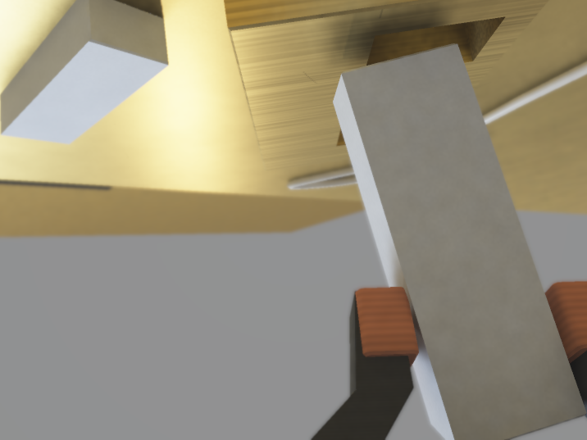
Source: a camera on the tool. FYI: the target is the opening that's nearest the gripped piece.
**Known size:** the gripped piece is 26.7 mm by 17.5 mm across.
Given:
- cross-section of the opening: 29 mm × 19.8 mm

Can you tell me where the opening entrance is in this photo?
[428, 49]
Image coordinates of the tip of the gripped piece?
[390, 72]
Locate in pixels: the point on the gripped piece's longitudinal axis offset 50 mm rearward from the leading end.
[457, 279]
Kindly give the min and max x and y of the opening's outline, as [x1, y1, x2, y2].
[362, 16, 505, 77]
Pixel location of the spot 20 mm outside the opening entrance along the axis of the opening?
[447, 128]
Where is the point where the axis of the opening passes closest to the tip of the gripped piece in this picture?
[432, 65]
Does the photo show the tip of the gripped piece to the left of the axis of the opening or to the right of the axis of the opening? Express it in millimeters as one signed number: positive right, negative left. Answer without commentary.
-9.6
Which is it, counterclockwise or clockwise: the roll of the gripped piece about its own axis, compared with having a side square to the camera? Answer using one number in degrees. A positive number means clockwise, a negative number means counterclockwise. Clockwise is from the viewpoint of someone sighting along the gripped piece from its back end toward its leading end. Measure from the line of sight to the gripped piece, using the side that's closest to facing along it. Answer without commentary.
+19
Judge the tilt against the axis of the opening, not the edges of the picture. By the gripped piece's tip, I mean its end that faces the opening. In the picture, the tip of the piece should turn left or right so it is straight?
right
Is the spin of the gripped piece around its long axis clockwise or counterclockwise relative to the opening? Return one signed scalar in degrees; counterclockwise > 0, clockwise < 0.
-1
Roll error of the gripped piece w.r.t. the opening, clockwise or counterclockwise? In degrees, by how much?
Clockwise, 1 deg
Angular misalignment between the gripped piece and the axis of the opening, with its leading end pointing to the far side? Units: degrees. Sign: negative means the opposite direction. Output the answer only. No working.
-6
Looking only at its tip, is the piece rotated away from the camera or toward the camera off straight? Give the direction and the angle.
Toward the camera, 6°
